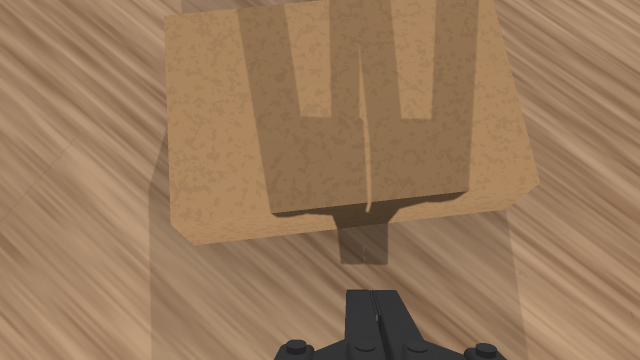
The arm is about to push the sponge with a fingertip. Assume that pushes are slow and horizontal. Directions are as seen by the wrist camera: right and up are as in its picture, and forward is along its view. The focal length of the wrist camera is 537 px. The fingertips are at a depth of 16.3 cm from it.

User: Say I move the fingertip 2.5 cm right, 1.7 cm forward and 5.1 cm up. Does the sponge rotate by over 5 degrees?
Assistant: Yes.

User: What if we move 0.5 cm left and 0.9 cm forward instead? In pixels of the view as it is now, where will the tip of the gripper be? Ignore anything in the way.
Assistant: (354, 304)
